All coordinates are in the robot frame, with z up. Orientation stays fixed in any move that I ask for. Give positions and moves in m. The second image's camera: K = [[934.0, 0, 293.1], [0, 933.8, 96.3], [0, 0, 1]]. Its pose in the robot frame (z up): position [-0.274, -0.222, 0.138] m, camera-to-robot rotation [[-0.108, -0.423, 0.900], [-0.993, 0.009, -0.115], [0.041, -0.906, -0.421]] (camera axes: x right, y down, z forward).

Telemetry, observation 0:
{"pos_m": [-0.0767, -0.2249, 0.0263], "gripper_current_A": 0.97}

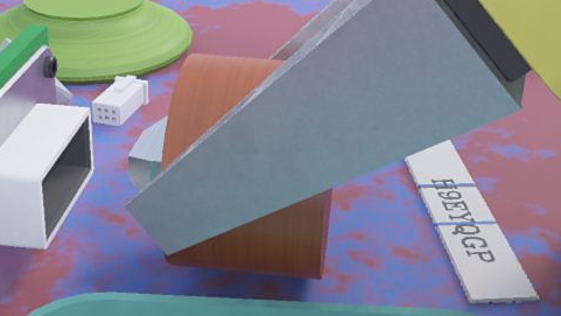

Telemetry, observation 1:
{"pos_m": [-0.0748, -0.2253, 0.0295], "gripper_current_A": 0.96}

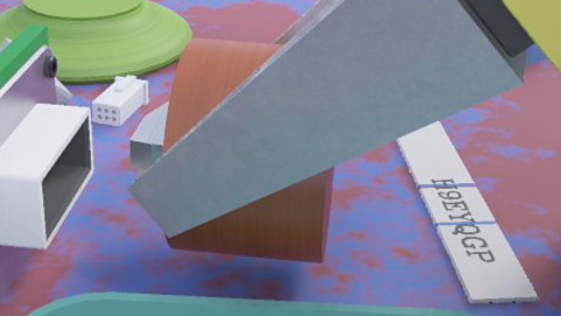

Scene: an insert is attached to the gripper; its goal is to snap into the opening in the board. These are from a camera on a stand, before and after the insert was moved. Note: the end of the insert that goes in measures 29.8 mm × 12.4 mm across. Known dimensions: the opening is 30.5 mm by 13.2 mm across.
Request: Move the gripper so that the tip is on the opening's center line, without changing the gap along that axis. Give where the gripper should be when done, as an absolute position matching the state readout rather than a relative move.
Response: [-0.0884, -0.2223, 0.0261]
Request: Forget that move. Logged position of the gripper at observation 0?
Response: [-0.0767, -0.2249, 0.0263]
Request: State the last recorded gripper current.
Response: 0.96 A
